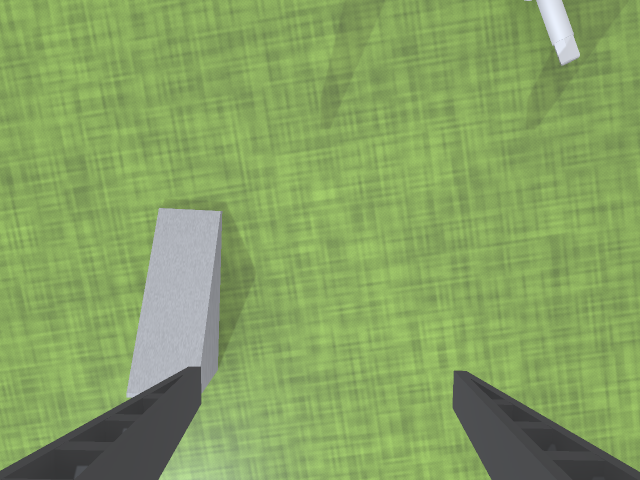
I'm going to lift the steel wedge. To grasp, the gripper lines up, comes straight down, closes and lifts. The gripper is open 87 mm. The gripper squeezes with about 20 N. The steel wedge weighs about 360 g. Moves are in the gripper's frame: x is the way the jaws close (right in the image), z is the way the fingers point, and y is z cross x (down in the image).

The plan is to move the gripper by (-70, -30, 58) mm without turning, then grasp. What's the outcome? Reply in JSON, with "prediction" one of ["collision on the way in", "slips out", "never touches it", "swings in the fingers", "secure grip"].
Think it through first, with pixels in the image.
Open fingertips: (99, 270) and (273, 272)
Their height above the table: 7 mm
Way in: clear.
The fingers overlap it by 10 mm from their tips.
Width at the pads: 31 mm
Once gripped, the pads press on it head-on.
Weight: about 360 g
Center of mass: (181, 318), 22 mm horizontally from the middle of where it's gripped
The pads can hold that.
Answer: {"prediction": "secure grip"}

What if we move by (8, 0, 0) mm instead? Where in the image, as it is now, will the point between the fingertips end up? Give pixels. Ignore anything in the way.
(348, 388)
